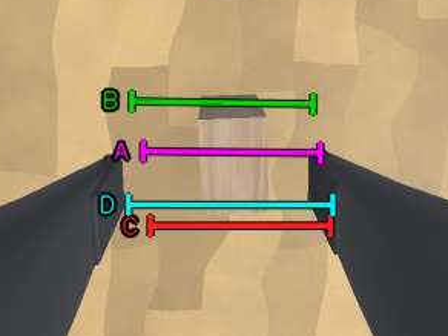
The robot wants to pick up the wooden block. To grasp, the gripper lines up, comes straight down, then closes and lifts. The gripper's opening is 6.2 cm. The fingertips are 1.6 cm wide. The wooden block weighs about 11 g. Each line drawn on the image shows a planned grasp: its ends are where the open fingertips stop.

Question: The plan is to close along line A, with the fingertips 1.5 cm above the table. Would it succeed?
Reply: Yes.
